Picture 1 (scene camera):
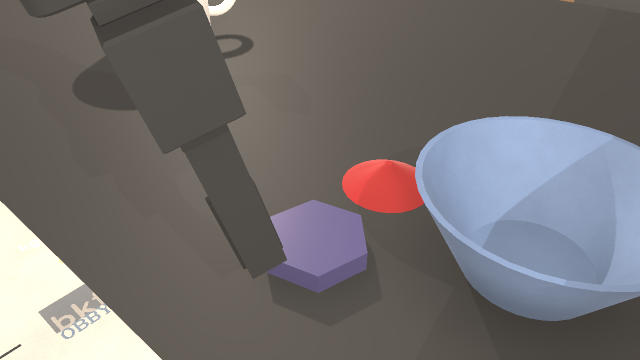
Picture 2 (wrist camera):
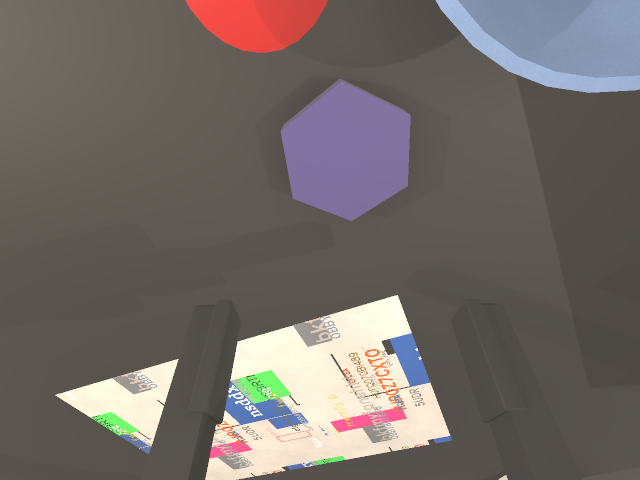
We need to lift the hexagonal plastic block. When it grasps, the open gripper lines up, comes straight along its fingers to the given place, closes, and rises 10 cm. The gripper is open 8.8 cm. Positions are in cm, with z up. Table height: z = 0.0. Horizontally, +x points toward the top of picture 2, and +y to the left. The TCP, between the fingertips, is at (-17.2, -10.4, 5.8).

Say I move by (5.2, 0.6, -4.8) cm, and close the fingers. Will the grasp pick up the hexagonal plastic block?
Yes

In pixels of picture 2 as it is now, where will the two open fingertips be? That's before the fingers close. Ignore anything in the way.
(231, 147) and (430, 146)
